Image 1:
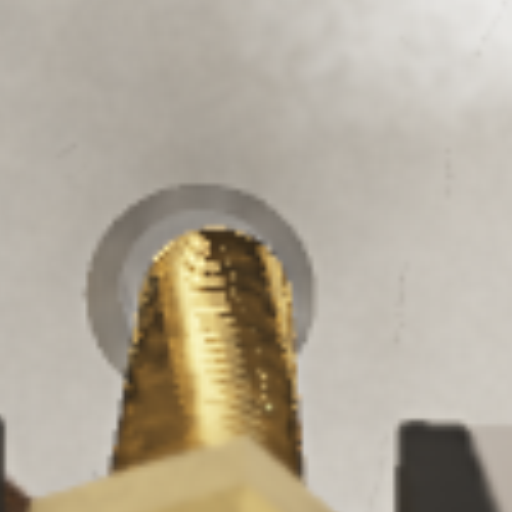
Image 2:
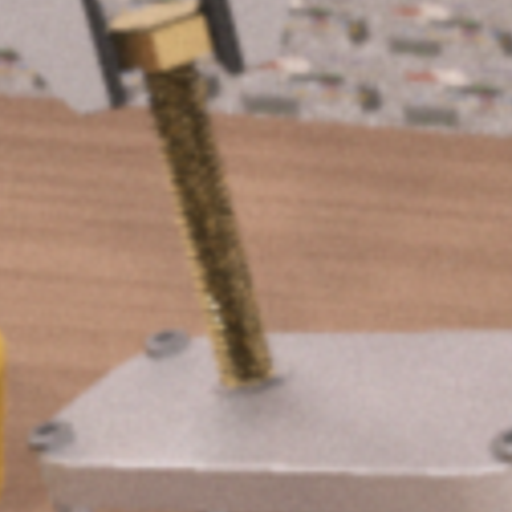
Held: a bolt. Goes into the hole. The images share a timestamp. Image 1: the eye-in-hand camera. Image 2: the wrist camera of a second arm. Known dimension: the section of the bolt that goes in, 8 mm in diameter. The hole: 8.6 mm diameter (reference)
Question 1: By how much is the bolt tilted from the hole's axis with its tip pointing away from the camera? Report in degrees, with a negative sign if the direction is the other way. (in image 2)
-1.0
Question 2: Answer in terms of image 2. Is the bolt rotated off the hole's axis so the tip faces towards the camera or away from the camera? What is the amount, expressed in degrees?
towards, 1.0°
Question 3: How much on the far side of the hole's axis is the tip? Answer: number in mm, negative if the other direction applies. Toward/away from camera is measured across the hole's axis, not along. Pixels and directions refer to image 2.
-0.1
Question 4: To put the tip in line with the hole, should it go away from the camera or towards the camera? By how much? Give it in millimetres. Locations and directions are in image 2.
away, 0.1 mm
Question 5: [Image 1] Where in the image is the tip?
[215, 297]
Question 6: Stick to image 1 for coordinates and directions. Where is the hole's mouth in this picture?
[200, 297]
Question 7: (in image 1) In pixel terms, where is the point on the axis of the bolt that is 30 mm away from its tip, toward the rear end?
[206, 488]
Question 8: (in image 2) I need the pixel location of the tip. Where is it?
[248, 377]
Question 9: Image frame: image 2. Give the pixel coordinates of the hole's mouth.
[254, 377]
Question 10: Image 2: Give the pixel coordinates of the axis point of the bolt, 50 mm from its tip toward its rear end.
[154, 16]
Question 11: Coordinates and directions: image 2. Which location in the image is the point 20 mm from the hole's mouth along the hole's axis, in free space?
[217, 239]
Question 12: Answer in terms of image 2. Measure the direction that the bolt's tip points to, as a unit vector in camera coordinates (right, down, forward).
[0.21, 0.89, 0.41]
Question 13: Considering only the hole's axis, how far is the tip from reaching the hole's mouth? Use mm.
0.2 mm
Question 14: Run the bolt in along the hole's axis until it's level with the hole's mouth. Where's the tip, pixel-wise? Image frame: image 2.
[248, 378]
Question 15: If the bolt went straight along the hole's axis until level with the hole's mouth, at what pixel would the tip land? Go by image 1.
[215, 296]
